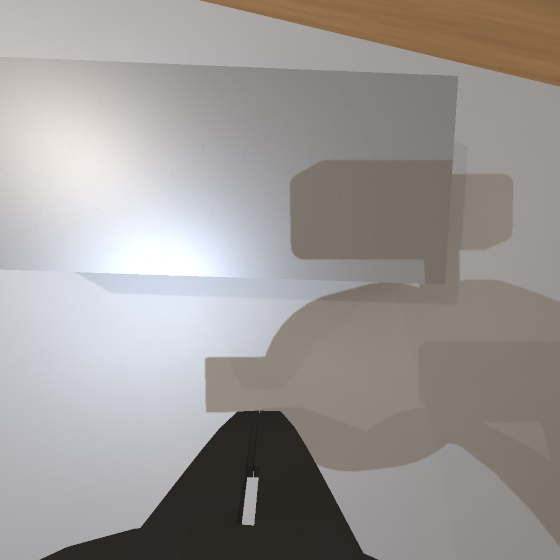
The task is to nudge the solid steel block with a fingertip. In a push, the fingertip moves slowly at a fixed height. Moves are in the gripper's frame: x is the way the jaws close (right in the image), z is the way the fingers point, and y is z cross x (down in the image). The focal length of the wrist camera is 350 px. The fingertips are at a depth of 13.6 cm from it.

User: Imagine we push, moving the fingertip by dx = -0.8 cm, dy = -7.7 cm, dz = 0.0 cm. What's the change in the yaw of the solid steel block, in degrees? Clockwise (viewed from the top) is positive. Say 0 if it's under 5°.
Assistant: 0
